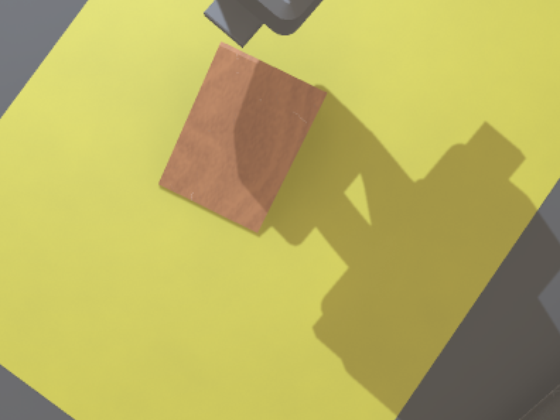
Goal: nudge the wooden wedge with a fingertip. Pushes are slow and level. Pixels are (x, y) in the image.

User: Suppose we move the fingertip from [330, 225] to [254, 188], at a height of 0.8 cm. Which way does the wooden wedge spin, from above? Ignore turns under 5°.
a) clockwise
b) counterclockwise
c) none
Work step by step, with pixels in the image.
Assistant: In the image, it goes mostly left.
The center of mass is at [249, 122].
The push's line passes below the center of mass.
Pushing left, below the center of mass, turns it clockwise.
Answer: a
